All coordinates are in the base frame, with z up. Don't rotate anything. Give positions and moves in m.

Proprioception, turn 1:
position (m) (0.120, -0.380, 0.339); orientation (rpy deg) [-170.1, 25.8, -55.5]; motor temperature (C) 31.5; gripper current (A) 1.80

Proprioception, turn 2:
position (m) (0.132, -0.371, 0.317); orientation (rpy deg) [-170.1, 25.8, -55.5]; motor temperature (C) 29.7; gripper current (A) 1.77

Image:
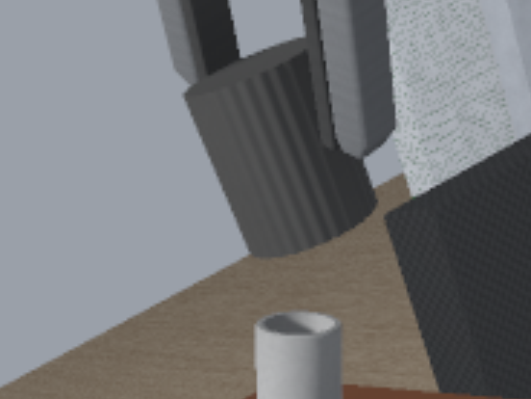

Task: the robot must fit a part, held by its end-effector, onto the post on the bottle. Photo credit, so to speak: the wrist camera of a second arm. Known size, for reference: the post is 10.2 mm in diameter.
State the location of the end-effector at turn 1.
(0.120, -0.380, 0.339)
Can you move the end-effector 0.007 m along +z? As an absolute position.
(0.132, -0.371, 0.324)
